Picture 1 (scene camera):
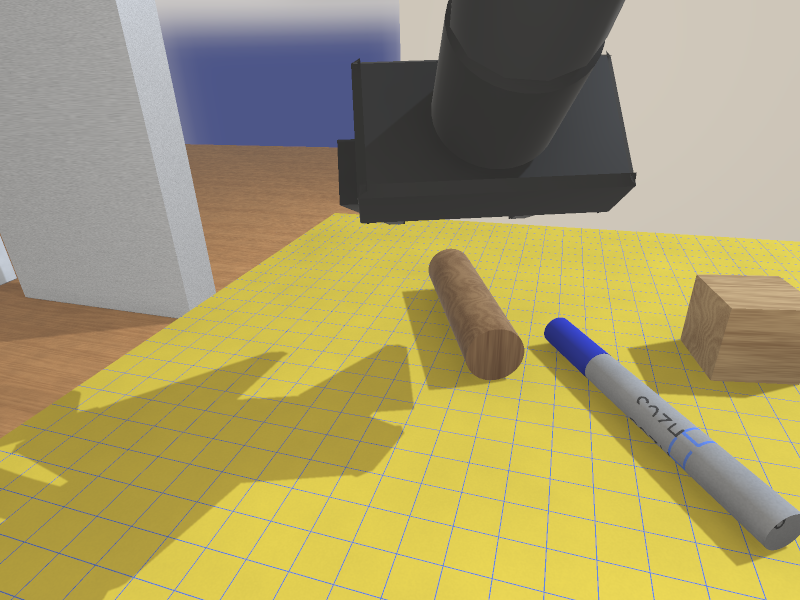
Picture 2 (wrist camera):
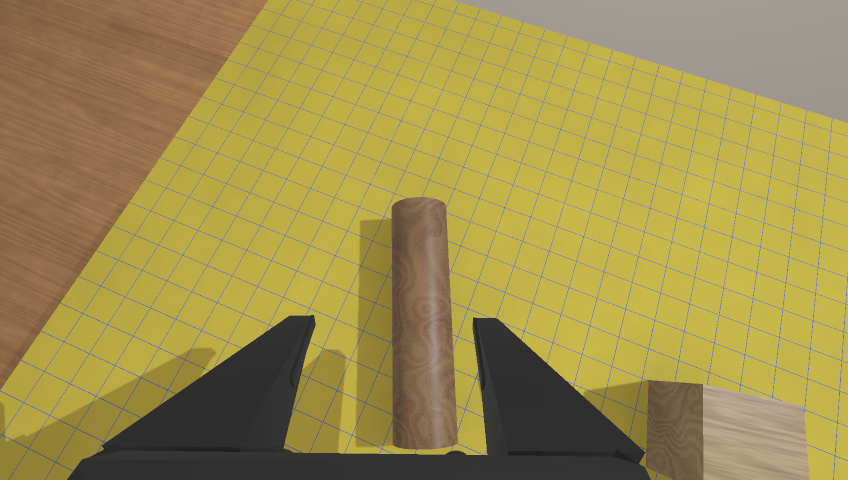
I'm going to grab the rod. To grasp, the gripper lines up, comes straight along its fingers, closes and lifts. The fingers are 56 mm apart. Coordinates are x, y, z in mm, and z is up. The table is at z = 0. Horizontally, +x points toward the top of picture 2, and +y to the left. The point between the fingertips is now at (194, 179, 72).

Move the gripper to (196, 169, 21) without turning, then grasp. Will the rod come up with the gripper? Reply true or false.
true
